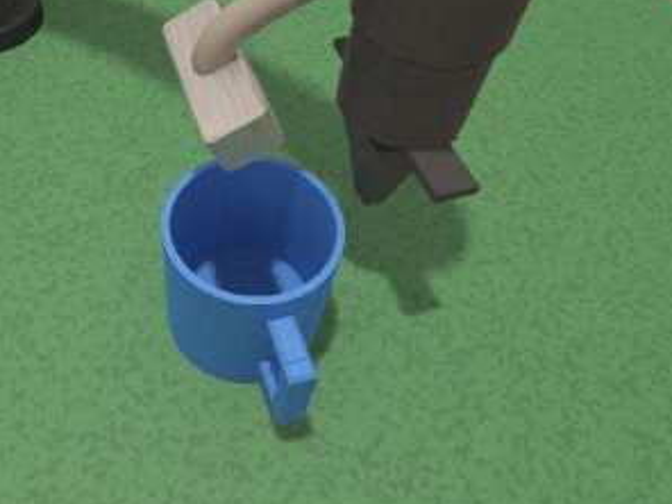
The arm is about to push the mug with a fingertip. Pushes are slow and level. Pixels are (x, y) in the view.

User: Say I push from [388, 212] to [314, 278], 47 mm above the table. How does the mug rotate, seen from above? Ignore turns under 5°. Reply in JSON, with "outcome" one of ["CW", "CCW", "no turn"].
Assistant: {"outcome": "CW"}
